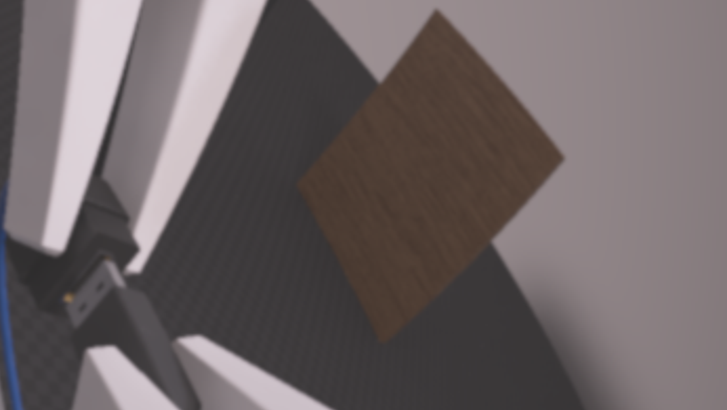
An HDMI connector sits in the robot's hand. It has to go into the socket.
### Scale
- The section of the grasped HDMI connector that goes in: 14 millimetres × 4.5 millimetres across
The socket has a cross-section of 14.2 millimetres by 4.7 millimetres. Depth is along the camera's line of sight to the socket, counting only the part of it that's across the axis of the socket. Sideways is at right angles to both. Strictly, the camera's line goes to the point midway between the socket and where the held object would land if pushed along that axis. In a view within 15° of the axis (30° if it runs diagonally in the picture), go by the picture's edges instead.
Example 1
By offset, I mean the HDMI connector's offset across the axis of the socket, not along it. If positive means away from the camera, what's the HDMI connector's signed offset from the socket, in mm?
-5.1 mm

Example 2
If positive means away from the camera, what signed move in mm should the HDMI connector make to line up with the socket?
+5.1 mm
